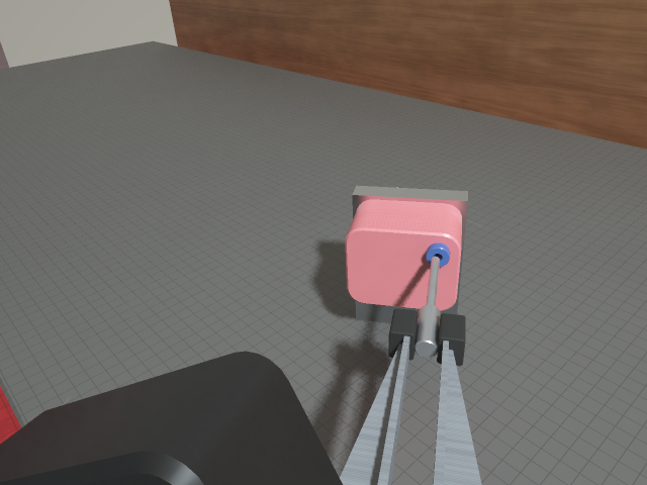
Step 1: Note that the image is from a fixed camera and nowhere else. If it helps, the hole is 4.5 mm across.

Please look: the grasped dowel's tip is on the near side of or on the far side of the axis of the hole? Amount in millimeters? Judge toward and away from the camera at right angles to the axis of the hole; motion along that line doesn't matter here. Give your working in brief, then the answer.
Tip at (435, 259), hole at (437, 257)
Gap along the axis ≈ 5.6 mm
Pushed straight in, it lands at (436, 254)
Its miss has a component of 3.5 px to the near side
Scale that way ≈ 1.62 px/mm
Offset = 3.5 / 1.62 = 2.2 mm
Answer: Near side, 2.2 mm
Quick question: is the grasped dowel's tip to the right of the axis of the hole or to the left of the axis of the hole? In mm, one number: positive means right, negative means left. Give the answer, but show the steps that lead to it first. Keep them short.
Tip at (435, 259), hole at (437, 257)
Gap along the axis ≈ 5.6 mm
Pushed straight in, it lands at (436, 254)
Its miss has a component of 2.0 px left
Scale that way ≈ 1.96 px/mm
Offset = 2.0 / 1.96 = 1.0 mm
Answer: -1.0
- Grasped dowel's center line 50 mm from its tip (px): (428, 322)
